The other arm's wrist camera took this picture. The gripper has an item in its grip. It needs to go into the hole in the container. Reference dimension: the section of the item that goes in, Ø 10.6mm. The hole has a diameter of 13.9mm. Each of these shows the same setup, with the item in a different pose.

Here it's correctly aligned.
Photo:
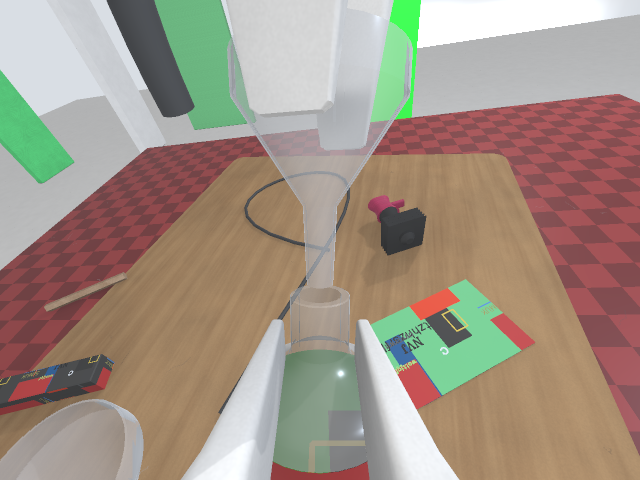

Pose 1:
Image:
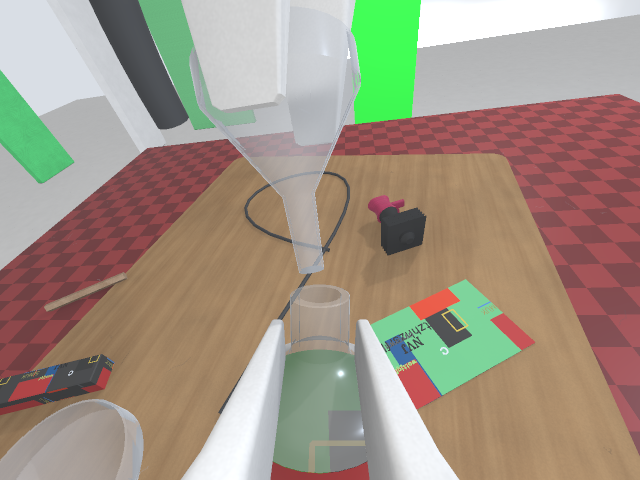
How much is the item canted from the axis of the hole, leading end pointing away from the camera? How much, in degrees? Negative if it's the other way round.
-5
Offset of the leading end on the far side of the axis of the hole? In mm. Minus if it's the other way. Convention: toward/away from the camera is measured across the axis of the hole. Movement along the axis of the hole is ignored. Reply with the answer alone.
+3.4

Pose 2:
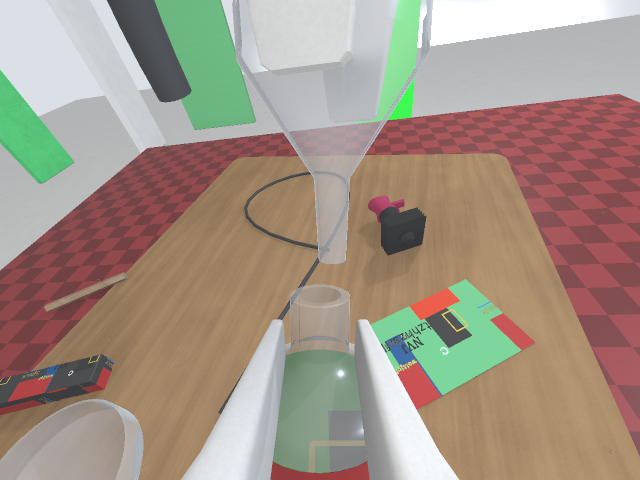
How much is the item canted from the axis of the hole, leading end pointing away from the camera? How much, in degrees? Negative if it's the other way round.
+2
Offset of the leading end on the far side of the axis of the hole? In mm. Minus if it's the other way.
-1.1

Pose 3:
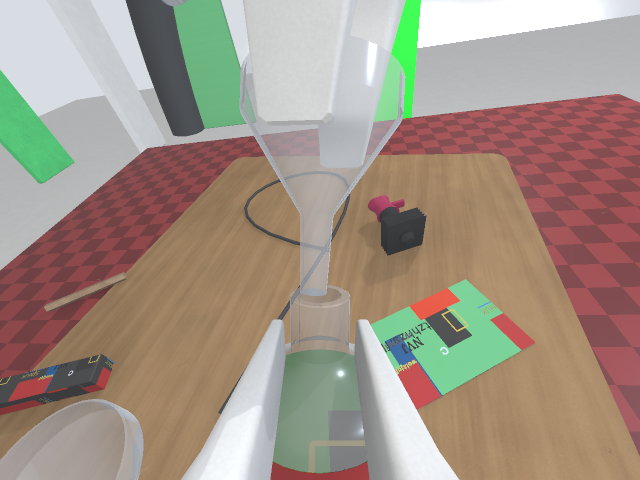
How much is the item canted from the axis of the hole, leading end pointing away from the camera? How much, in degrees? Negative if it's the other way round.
-8
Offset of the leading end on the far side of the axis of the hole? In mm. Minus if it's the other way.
-0.7

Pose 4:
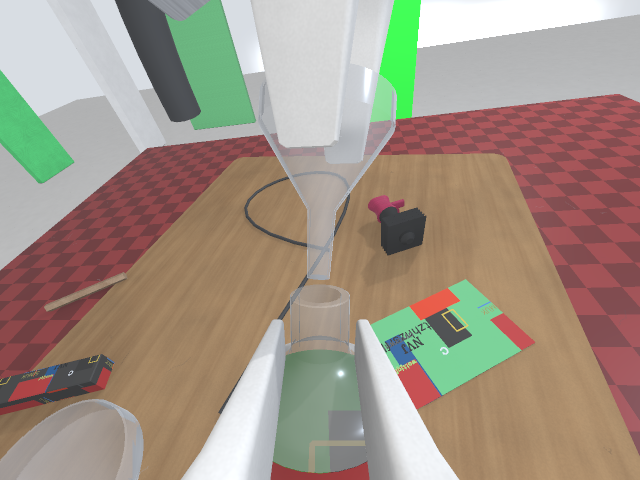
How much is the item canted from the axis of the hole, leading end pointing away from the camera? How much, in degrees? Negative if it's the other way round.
-10
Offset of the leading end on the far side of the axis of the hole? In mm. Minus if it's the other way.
+13.2

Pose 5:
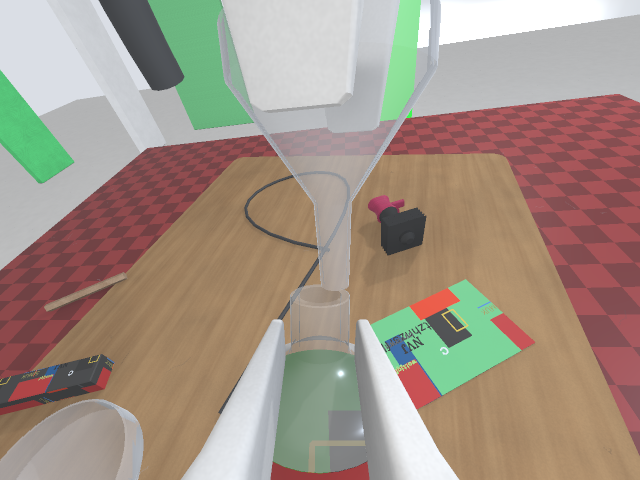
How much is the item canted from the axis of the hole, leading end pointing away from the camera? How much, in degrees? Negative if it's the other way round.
+6
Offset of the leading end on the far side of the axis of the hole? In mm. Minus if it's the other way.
-5.0

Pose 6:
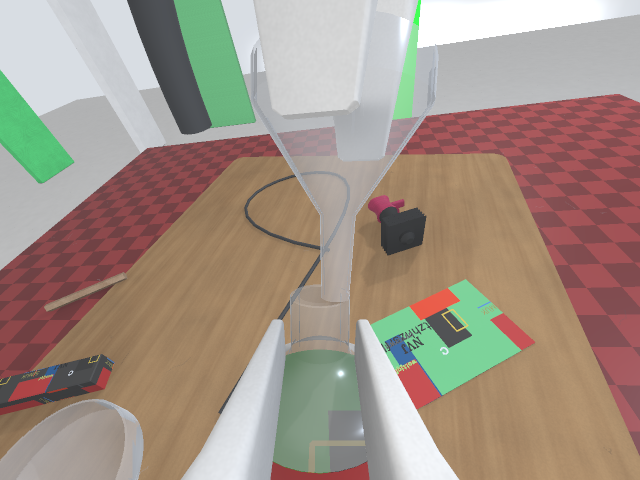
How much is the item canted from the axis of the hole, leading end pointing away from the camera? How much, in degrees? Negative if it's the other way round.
-4
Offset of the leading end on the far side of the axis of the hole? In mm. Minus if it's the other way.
-5.3

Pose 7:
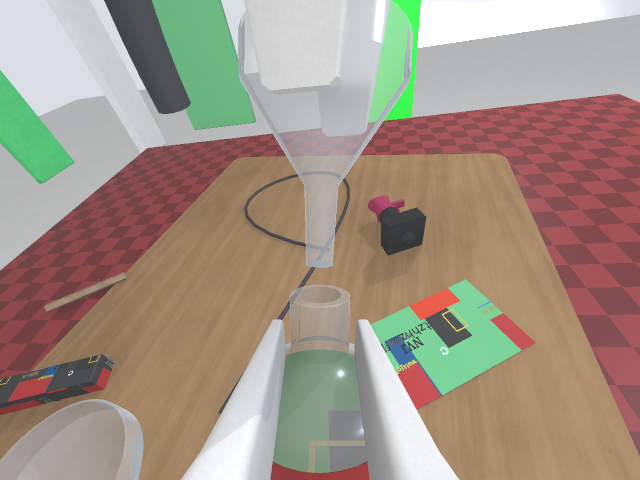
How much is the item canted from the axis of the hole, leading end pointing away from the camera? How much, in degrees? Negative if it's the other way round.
-4
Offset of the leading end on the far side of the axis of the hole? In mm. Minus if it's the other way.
+0.5
